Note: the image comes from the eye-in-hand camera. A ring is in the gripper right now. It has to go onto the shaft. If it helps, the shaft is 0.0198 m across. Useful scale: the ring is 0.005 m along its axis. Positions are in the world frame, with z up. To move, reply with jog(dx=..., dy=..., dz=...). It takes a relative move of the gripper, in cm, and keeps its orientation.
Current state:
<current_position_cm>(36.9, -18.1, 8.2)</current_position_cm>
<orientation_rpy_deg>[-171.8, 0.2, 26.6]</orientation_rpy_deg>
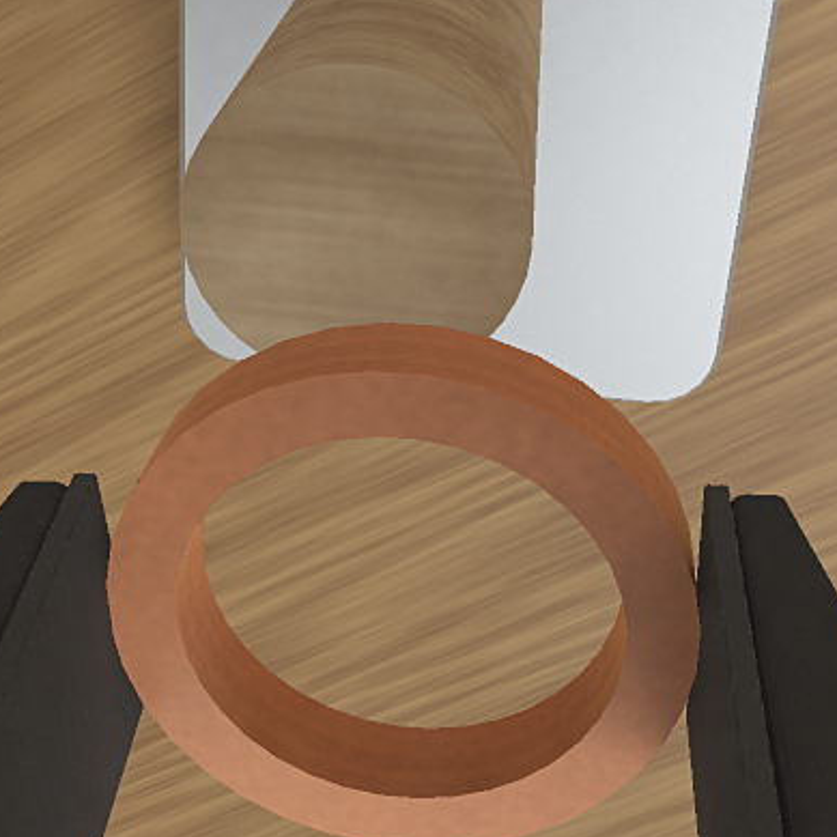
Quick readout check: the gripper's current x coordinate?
36.9

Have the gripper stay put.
jog(dx=0.0, dy=0.0, dz=0.0)
